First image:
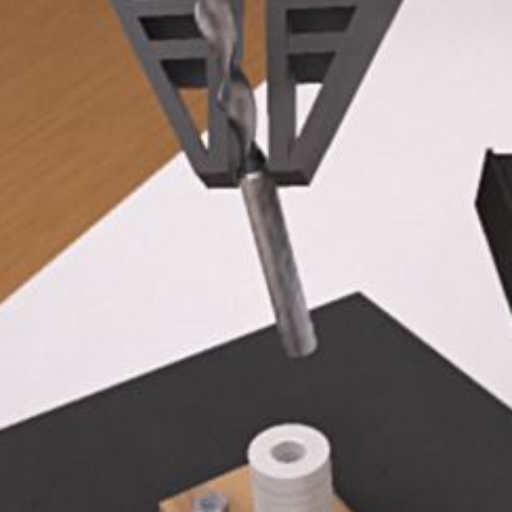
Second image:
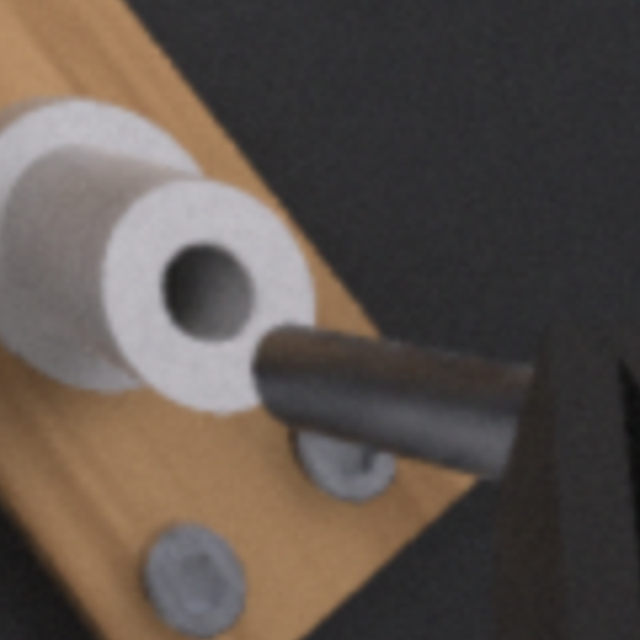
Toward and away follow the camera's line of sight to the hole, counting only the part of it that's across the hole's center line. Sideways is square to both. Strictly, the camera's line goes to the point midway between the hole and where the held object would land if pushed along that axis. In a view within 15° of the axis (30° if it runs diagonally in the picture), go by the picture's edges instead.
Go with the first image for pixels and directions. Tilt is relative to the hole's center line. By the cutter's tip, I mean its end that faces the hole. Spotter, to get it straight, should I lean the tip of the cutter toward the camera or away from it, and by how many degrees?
Toward the camera, 4°
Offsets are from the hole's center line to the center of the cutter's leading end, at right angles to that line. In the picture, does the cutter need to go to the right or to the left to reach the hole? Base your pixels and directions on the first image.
It needs to go to the left.
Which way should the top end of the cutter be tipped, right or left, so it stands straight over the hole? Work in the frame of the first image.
It should be tipped right.
